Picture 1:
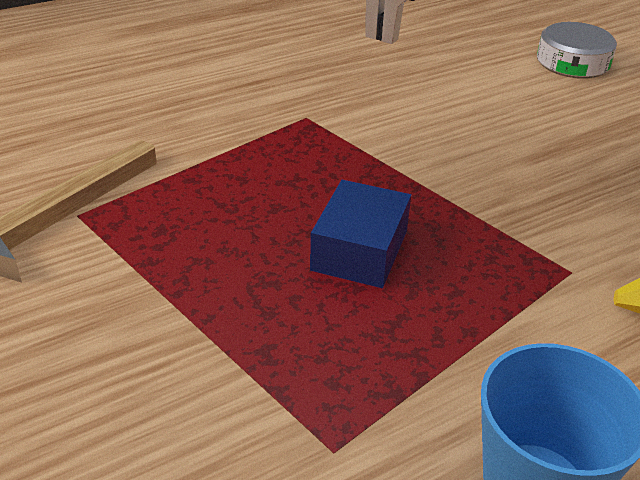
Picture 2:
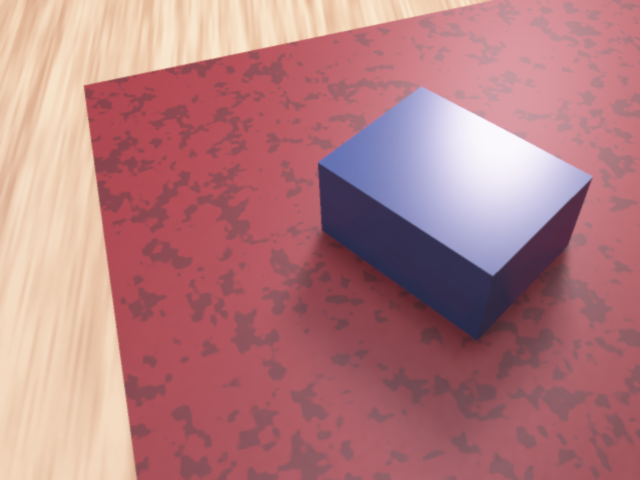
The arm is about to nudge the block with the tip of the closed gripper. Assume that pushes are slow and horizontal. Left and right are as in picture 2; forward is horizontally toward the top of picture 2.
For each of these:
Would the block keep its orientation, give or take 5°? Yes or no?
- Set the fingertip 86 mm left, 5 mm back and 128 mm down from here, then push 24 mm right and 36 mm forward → Yes
